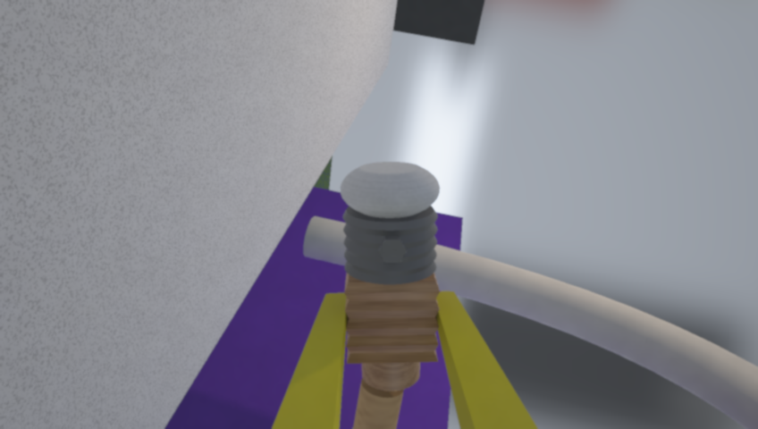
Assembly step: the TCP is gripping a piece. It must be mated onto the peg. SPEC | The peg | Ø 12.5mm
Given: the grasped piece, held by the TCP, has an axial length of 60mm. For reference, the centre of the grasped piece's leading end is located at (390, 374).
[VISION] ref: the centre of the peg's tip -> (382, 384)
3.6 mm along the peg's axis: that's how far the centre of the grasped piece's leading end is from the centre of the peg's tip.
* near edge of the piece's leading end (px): (387, 391)
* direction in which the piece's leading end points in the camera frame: [0.01, 0.96, 0.29]
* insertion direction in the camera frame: [-0.16, 0.95, 0.28]
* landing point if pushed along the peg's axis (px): (388, 384)
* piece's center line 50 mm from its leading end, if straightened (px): (422, 207)
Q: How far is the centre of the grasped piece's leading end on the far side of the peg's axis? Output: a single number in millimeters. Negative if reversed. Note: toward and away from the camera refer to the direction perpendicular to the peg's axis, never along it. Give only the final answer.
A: 0.3
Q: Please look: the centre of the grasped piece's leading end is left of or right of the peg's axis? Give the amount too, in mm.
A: right, 1.7 mm
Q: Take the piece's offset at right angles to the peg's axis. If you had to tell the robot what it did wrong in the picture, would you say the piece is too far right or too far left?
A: I'd say it's too far right.
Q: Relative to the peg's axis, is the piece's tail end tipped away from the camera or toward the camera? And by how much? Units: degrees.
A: toward, 1°
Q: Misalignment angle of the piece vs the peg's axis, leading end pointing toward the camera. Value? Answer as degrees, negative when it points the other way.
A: -1
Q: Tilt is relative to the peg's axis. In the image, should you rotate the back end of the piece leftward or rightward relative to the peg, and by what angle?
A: Rightward, 10°
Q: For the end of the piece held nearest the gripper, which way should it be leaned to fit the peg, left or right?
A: right
